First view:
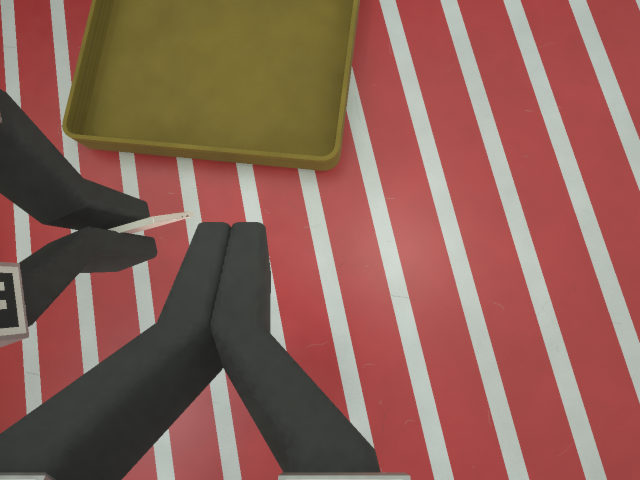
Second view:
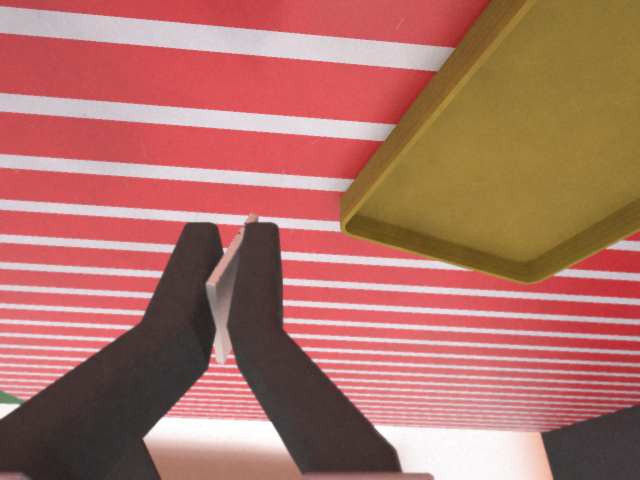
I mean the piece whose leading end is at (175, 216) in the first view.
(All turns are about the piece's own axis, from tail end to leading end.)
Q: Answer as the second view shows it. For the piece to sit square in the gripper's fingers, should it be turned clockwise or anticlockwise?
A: Anticlockwise

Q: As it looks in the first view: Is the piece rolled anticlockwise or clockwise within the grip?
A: Anticlockwise

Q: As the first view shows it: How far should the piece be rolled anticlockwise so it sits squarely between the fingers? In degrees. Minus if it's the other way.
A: -15.3

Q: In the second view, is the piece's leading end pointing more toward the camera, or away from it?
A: Away
